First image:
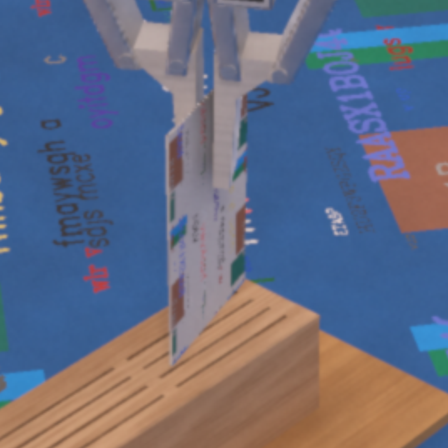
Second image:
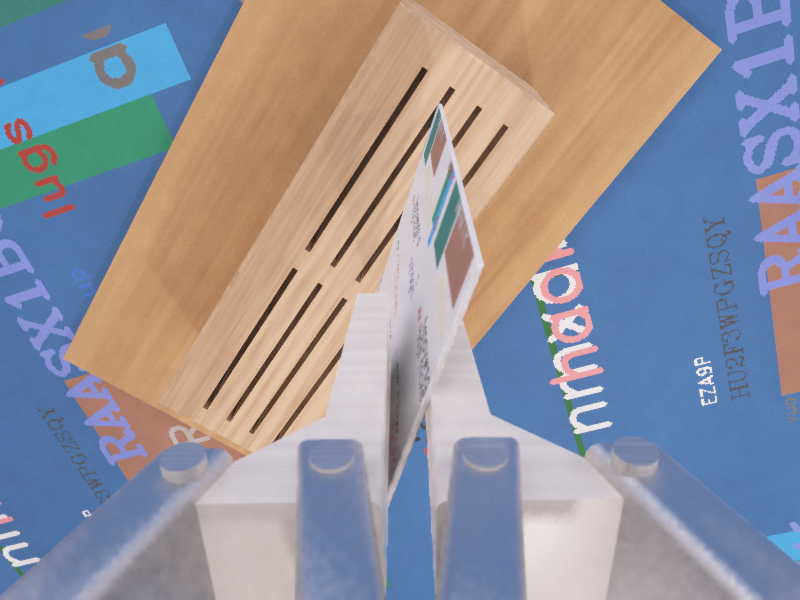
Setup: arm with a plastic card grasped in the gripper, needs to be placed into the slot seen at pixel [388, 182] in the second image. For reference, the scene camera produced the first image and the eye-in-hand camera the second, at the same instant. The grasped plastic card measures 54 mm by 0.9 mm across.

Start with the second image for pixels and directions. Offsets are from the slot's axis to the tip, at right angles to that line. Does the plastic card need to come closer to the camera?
Yes.

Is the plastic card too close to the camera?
No.

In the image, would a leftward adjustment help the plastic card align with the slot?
Yes

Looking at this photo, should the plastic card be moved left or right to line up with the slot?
It should be moved left.

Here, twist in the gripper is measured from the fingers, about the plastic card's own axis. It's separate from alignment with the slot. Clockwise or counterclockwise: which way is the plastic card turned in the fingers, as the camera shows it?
clockwise

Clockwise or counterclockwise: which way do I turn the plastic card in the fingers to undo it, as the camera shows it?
counterclockwise

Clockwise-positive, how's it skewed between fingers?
+18°

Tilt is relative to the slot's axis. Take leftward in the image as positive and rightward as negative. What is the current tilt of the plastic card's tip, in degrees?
3°

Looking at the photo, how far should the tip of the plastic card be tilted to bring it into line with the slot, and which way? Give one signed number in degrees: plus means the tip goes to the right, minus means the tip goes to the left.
3°

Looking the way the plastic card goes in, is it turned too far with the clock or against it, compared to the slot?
Against it

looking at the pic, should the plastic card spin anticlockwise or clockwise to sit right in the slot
clockwise
